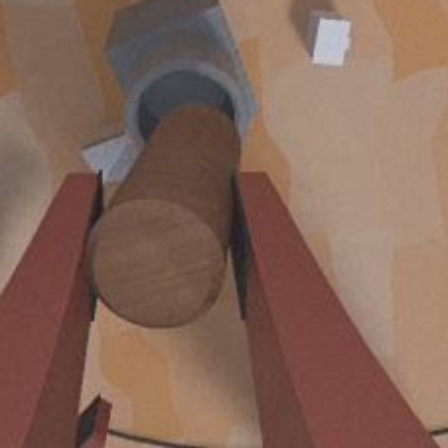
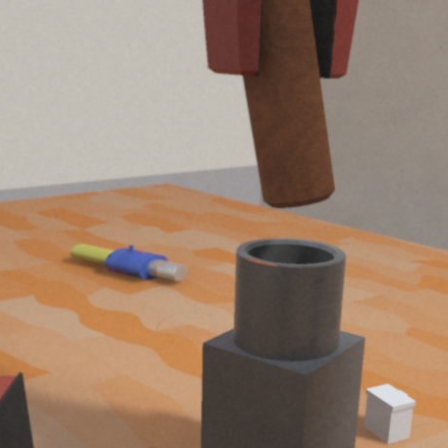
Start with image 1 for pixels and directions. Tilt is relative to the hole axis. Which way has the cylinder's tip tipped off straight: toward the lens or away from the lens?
Away from the lens, by 9°.
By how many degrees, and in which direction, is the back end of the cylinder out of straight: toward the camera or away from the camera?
9°, toward the camera
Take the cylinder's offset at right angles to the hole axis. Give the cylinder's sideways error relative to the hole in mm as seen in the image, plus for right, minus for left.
+2 mm
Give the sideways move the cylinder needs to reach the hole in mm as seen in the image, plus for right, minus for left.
-2 mm
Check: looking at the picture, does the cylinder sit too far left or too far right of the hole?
Too far right
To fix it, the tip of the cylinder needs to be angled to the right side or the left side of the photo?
It needs to be angled to the left side.
